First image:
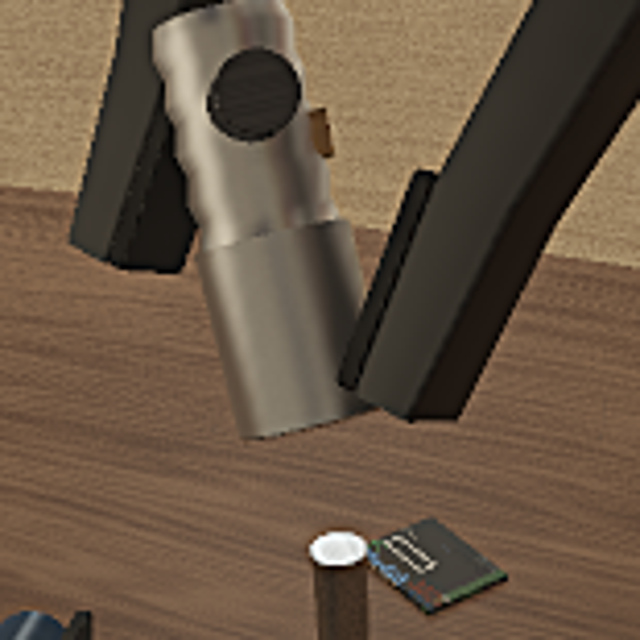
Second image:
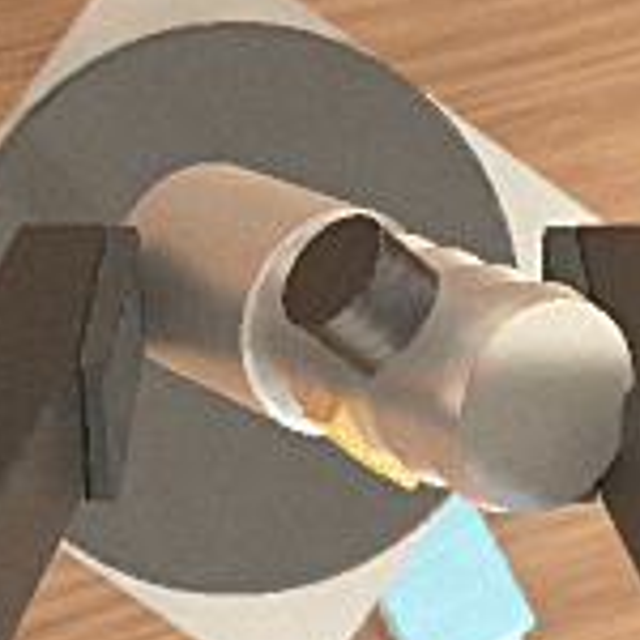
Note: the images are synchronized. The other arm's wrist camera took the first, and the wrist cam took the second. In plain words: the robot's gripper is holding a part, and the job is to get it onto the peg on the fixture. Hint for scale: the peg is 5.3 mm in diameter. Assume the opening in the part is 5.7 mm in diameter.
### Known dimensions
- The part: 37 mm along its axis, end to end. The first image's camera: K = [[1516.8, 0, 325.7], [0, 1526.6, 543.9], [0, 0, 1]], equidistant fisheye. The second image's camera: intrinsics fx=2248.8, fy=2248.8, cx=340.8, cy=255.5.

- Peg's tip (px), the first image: (338, 549)
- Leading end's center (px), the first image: (316, 422)
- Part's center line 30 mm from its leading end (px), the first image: (237, 96)
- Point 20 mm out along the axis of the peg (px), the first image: (327, 363)
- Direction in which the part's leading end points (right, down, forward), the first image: [0.24, 0.96, 0.15]
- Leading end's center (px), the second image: (202, 266)
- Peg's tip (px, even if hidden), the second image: (183, 292)
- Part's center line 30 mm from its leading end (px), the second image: (467, 374)
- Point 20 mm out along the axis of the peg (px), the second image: (208, 295)
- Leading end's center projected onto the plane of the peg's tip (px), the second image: (184, 267)
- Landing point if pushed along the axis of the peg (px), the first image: (325, 558)
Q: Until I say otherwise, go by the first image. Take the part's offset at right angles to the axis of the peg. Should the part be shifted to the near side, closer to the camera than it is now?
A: No
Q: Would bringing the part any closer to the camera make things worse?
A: Yes
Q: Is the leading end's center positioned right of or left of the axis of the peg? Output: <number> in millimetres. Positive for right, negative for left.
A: -1
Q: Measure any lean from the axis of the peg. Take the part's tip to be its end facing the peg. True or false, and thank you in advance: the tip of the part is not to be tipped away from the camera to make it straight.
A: False
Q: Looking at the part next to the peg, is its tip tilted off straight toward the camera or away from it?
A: Its tip is tilted off toward the camera.
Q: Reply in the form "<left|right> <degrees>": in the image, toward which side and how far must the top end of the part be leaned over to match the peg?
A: right 10
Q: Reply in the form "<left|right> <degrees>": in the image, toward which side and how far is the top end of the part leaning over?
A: left 10
